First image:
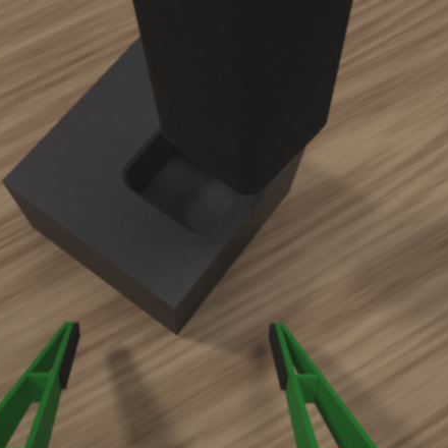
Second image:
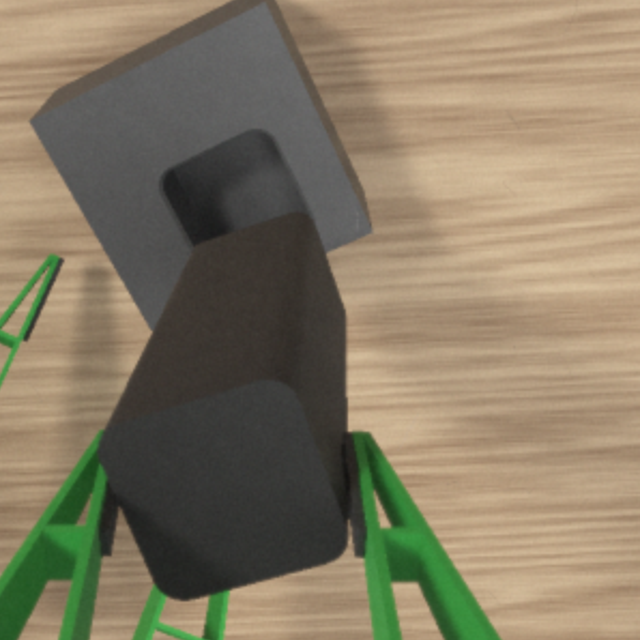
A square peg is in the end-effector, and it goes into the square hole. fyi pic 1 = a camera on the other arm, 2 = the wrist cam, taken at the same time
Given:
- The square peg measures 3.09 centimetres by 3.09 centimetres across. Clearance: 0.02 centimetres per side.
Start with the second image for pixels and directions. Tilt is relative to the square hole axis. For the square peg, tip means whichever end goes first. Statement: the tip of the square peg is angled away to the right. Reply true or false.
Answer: true
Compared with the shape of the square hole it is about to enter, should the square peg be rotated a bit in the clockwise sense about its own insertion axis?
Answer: No
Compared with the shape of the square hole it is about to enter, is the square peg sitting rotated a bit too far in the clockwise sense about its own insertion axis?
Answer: Yes
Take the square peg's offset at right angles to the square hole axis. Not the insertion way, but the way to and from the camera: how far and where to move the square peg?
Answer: 9.0 mm closer to the camera
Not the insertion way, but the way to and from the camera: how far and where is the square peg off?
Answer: 9.0 mm too far from the camera
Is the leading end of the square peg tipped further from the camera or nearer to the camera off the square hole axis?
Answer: Further
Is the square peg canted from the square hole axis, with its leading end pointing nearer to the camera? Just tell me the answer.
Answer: No
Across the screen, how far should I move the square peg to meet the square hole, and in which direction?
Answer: 9.1 mm to the left
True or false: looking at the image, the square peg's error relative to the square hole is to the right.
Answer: True
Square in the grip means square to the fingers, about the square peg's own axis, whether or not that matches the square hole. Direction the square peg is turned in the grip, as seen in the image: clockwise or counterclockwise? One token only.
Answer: counterclockwise
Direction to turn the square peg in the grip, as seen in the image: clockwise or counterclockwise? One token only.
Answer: clockwise
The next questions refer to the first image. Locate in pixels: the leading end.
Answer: [243, 122]
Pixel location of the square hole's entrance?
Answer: [193, 168]
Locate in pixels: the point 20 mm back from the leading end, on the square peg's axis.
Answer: [243, 63]
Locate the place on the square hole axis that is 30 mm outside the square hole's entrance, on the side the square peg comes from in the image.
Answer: [194, 109]
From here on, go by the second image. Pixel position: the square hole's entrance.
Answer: [237, 206]
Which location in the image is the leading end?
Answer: [268, 288]
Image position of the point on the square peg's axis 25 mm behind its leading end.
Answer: [260, 323]
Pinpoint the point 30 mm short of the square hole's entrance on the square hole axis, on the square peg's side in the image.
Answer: [232, 247]
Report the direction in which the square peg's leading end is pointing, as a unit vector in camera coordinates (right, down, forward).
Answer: [0.08, -0.34, 0.94]
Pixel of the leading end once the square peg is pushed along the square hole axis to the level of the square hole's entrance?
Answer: [269, 241]
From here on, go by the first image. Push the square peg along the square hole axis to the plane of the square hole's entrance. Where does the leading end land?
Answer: [233, 183]
